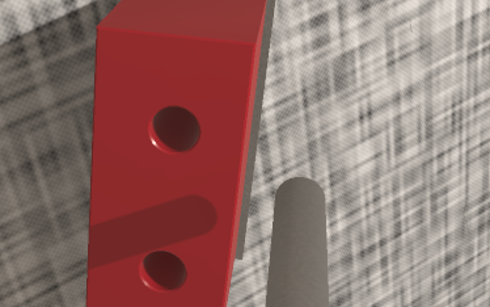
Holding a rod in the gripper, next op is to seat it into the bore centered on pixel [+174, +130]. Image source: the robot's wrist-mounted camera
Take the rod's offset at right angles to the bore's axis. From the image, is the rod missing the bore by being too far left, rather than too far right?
No

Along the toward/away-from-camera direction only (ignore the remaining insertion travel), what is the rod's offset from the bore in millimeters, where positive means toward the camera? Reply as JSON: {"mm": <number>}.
{"mm": -5.3}
